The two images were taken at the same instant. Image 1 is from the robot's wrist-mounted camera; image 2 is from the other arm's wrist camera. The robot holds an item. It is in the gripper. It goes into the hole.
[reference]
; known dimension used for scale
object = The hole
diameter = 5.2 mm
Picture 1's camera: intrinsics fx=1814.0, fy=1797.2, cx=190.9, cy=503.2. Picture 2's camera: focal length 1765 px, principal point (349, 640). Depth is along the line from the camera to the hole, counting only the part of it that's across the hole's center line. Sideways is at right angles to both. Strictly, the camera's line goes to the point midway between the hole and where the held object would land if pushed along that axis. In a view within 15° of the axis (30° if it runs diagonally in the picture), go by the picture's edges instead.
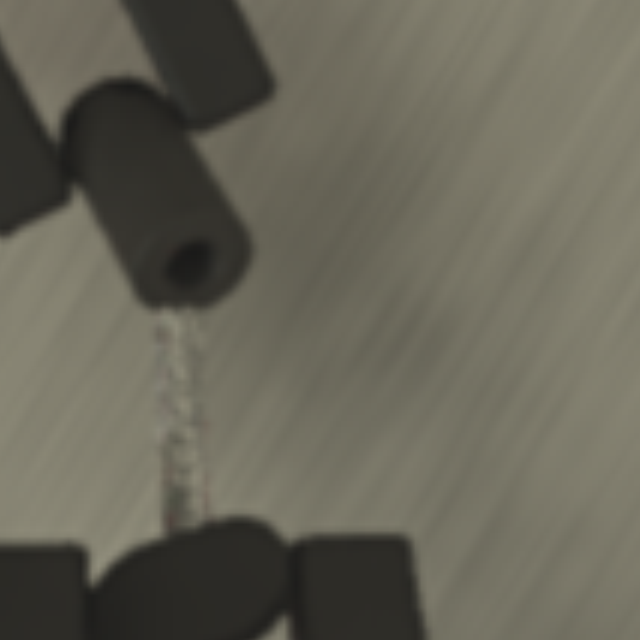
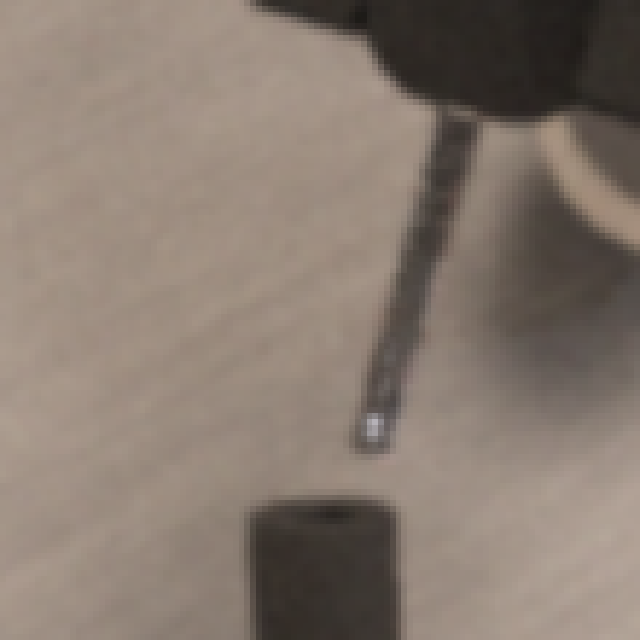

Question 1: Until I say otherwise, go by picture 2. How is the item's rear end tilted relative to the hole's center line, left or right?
right
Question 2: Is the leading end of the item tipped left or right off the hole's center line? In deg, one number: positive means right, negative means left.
-17
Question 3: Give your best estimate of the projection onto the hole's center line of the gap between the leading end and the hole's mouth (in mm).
4 mm
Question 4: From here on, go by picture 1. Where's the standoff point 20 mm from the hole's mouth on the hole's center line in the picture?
(277, 414)
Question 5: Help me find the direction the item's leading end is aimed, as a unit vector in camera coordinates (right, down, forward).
[-0.04, -0.73, 0.68]
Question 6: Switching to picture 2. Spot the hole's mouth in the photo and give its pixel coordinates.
(321, 512)
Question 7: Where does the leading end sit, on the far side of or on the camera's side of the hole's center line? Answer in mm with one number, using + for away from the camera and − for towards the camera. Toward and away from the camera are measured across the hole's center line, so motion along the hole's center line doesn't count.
1
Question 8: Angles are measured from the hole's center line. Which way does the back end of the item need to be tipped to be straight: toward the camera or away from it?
The back end needs to be tipped away from the camera.
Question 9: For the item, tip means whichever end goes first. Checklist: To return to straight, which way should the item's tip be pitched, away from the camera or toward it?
The tip should be pitched 6° toward the camera.
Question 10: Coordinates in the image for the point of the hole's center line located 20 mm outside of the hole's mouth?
(311, 245)
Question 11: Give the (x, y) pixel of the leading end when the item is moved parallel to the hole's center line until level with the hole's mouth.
(369, 508)
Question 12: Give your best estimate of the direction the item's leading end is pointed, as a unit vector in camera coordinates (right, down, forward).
[-0.25, 0.89, 0.39]
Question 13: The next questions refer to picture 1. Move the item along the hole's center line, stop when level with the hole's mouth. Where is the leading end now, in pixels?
(160, 291)
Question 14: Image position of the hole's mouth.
(193, 267)
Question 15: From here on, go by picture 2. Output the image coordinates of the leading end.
(367, 453)
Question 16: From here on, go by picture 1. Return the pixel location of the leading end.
(176, 321)
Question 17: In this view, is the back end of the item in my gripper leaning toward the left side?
Yes
